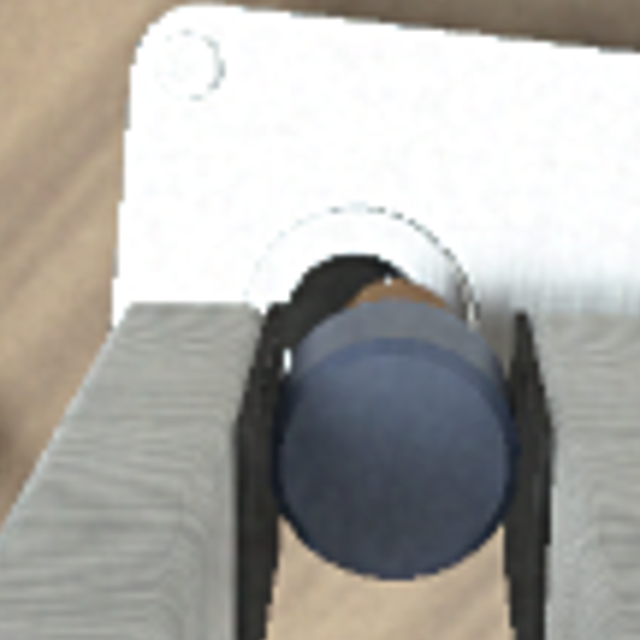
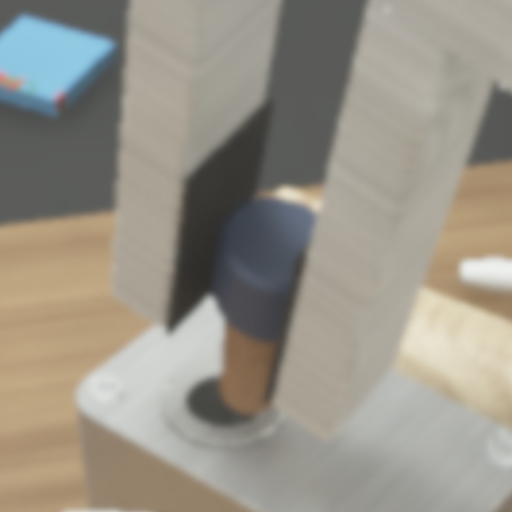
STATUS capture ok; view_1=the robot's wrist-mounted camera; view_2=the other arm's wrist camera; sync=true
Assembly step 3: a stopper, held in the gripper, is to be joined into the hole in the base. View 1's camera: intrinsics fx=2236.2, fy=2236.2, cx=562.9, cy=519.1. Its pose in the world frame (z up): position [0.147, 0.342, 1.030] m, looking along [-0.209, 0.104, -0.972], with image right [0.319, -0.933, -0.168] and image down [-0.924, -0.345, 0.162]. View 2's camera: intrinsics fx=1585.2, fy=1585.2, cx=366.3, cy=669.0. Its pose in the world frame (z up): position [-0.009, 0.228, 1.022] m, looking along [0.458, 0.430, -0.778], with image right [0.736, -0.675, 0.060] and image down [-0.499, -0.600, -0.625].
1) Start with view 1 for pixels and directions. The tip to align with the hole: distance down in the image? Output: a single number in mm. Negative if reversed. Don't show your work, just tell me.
0
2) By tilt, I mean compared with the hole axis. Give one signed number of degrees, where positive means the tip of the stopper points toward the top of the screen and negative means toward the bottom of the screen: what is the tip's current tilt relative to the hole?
9
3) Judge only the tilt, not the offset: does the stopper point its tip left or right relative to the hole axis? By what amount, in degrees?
13 deg left
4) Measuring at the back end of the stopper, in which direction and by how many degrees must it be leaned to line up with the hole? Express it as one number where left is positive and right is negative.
+13°
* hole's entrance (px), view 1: (356, 328)
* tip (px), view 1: (398, 336)
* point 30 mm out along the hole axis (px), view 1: (249, 361)
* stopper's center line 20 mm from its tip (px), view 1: (396, 399)
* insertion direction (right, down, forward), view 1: [0.17, -0.16, 0.97]
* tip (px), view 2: (249, 388)
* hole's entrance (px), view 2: (224, 400)
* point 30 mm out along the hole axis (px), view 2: (222, 250)
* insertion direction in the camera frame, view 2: [-0.06, 0.63, 0.78]
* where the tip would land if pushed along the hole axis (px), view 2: (249, 411)
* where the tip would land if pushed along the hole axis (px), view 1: (412, 332)
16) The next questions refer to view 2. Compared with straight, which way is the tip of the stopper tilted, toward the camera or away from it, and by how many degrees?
Away from the camera, 14°
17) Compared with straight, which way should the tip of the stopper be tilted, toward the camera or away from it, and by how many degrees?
Toward the camera, 14°
